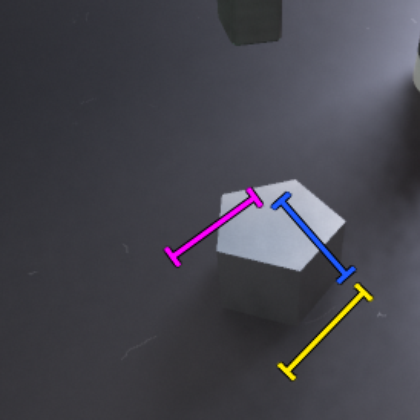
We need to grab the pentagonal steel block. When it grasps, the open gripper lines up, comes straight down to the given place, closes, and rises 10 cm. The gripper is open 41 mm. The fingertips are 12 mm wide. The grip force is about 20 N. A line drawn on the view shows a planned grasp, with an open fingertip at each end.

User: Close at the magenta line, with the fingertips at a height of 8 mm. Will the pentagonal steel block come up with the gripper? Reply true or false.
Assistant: false
